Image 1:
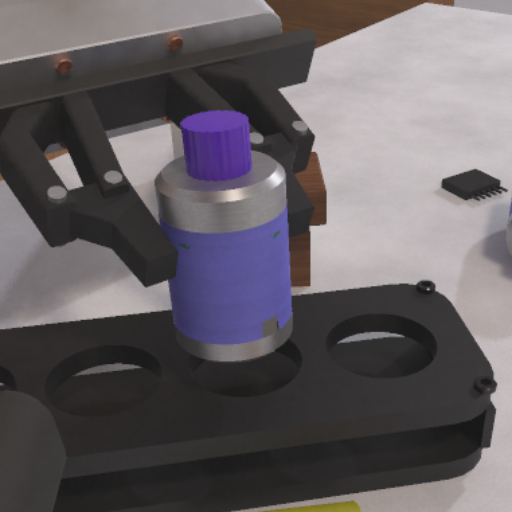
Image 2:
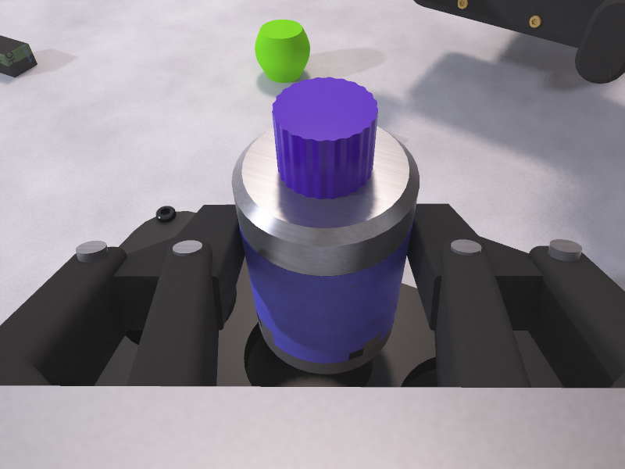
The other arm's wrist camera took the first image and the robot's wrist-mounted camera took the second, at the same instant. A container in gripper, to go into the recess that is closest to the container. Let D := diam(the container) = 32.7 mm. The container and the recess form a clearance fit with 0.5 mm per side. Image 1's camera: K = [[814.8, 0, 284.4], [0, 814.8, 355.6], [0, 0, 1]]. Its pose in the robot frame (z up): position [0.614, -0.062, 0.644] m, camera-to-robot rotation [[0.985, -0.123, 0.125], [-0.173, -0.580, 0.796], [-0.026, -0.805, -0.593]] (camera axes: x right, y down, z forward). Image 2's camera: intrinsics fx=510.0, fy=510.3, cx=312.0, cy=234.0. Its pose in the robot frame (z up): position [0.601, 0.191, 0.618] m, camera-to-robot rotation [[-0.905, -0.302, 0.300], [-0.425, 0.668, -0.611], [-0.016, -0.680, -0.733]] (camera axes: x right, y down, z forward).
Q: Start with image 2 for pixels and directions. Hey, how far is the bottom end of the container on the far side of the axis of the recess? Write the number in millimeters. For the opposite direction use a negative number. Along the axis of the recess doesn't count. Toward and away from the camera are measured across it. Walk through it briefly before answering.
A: Image 2: leading end at (325, 315), recess at (308, 352)
Image 1: leading end at (234, 334), recess at (245, 361)
Let g be the gap along the axis, d the offset away from image 2's camera, and s the offset to the right in image 2
s ≈ 4.5 mm
In image 2 it looks 8.8 mm out along the axis: 0.5 g + 0.87 d - 0.03 s = 8.8
In image 1 it looks 7.7 mm out along the axis: 0.8 g - 0.51 d - 0.31 s = 7.7
Solving: g = 13.1 mm, d = 2.7 mm
Answer: 2.7
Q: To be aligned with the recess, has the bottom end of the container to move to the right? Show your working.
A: Leading end at (325, 315), recess at (308, 352)
Gap along the axis ≈ 13.1 mm
Pushed straight in, it lands at (325, 343)
Its miss has a component of 17.1 px to the right
Scale that way ≈ 3.81 px/mm
Offset = 17.1 / 3.81 = 4.5 mm
Answer: No
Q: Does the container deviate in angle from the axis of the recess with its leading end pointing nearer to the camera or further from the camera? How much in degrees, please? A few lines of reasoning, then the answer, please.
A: If it were straight, the container would be seen about 34° from end-on
It's seen about 31° from end-on
Its top leans 34 - 31 = 3° nearer to the camera, so its leading end points further from the camera
Answer: 3° further
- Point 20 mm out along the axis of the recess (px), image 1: (241, 304)
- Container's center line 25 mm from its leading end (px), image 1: (227, 255)
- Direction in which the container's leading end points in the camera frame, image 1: [0.05, 0.83, 0.56]
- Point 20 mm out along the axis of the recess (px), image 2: (307, 308)
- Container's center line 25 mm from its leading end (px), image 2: (325, 251)
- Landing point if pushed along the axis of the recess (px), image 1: (237, 371)
